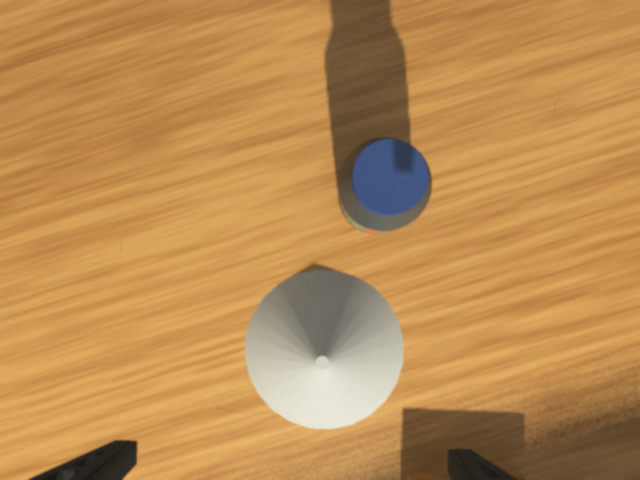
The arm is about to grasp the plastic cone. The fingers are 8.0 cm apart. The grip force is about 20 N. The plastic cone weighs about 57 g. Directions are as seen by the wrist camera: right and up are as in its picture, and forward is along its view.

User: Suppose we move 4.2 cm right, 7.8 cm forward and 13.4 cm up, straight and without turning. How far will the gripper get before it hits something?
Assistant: All the way

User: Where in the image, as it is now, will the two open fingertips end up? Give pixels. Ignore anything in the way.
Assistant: [306, 38] and [510, 39]
